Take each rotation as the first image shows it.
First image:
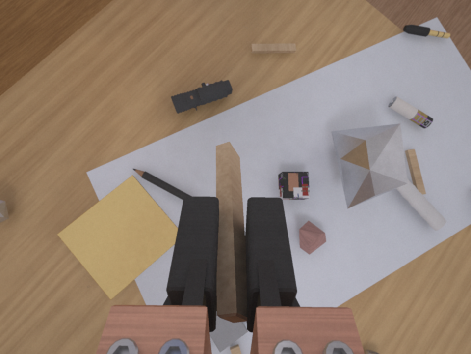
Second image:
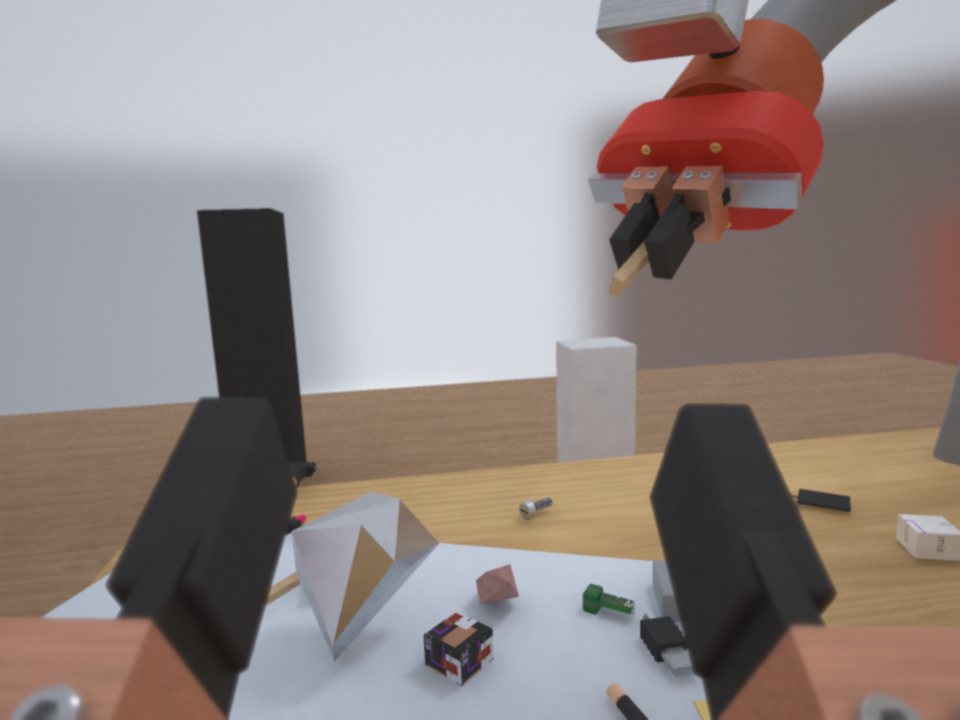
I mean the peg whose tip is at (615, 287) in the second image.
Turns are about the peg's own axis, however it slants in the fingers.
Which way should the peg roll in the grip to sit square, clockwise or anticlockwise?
Clockwise
